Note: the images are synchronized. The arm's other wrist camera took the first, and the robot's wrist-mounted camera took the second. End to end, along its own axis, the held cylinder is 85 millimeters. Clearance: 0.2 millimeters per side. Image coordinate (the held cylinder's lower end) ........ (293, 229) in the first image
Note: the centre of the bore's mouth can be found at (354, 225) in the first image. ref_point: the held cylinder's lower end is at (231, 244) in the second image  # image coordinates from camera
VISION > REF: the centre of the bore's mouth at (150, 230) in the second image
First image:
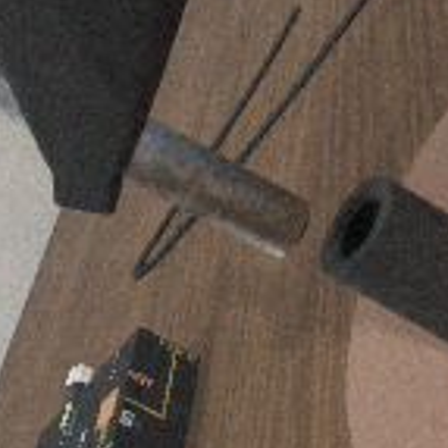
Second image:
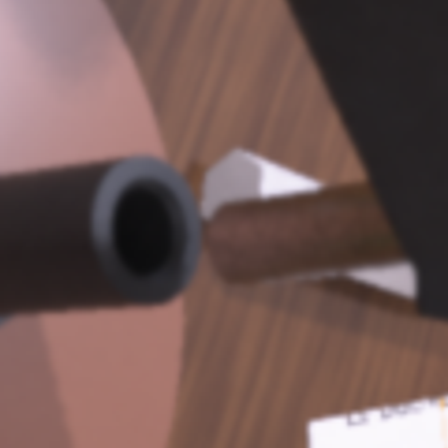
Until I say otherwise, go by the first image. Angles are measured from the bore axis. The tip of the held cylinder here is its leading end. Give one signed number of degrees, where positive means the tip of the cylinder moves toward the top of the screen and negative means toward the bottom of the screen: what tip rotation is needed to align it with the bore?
-2

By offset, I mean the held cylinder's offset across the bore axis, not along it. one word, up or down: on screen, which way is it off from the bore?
down

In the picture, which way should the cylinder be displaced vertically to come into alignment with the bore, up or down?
Up

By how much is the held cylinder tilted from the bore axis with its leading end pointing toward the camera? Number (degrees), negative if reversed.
-2

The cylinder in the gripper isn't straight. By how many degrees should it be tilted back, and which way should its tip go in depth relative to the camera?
2°, tip toward the camera

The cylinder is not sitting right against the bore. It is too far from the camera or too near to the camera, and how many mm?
Too far from the camera, by 2.9 mm.
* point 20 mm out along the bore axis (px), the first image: (258, 169)
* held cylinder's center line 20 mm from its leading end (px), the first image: (196, 179)
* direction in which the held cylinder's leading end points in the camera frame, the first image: [0.87, 0.45, 0.18]
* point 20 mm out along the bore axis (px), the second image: (269, 218)
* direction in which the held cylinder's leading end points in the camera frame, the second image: [-0.87, 0.10, 0.47]
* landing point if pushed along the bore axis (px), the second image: (184, 248)
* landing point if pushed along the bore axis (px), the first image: (331, 251)

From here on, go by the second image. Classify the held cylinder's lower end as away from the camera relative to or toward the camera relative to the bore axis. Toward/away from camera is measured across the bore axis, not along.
away

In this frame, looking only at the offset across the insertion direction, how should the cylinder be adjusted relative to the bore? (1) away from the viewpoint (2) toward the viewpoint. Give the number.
2
